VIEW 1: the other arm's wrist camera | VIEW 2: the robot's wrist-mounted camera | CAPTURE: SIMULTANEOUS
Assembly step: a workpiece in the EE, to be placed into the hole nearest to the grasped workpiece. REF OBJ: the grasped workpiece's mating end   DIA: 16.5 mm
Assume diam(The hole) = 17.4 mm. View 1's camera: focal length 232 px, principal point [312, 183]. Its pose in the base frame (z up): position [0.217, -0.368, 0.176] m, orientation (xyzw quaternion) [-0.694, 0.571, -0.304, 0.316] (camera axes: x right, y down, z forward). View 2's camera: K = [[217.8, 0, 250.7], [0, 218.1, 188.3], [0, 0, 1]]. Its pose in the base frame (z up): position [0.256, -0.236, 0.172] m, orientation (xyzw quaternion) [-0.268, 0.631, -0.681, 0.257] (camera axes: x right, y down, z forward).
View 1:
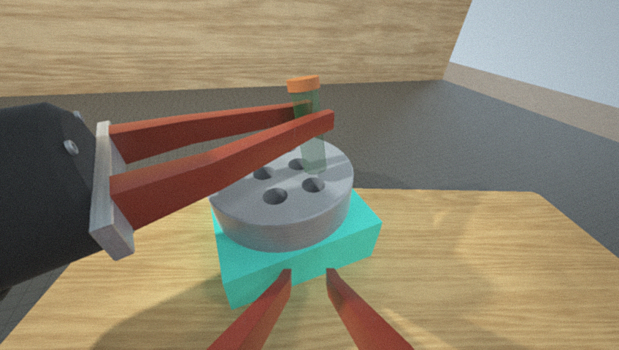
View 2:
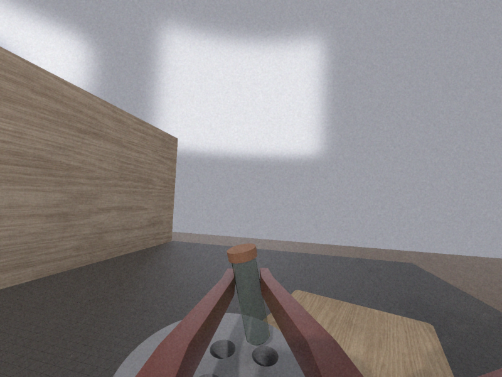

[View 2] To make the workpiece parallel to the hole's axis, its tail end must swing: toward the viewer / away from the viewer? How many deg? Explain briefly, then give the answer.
Leading end at [258, 336]
50 mm back along its center line: [244, 265]
If it were straight, that would be at [260, 263]
The difference has a component of 0.7 px toward the viewer
At about 0.54 px/mm, that's 0.7 / 0.54 = 1.3 mm
Its tail end leans asin(1.3 / 50) = 1° that way, so its leading end points away from the viewer
Answer: Away, 1°
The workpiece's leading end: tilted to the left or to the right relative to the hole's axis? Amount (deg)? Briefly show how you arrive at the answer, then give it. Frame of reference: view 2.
Leading end at [258, 336]
50 mm back along its center line: [244, 265]
If it were straight, that would be at [260, 263]
The difference has a component of 15.6 px to the left
At about 1.48 px/mm, that's 15.6 / 1.48 = 10.5 mm
Its tail end leans asin(10.5 / 50) = 12° that way, so its leading end points to the right
Answer: Right, 12°
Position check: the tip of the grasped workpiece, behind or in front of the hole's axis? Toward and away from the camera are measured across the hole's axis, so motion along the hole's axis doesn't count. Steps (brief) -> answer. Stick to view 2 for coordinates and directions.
View 2: leading end at [258, 336], hole at [265, 355]
View 1: leading end at [315, 169], hole at [313, 184]
Let g be the gap along the axis, d the offset away from view 2's camera, and s the offset to the right in view 2
s ≈ -4.9 mm
In view 2 it looks 9.7 mm out along the axis: 0.79 g + 0.62 d + 0.01 s = 9.7
In view 1 it looks 1.7 mm across the axis (right is positive): 0.86 d + 0.5 s = 1.7
Solving: g = 8.6 mm, d = 4.8 mm
Answer: Behind
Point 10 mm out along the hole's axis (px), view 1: [313, 173]
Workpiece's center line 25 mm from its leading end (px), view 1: [310, 136]
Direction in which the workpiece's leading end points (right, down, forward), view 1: [0.13, 0.86, 0.49]
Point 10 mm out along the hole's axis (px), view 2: [265, 340]
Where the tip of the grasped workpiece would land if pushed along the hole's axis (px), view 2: [257, 349]
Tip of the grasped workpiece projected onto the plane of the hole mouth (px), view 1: [315, 179]
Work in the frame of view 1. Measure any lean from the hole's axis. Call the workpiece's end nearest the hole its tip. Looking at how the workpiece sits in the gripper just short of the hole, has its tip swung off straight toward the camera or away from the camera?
Its tip has swung 10° toward the camera.
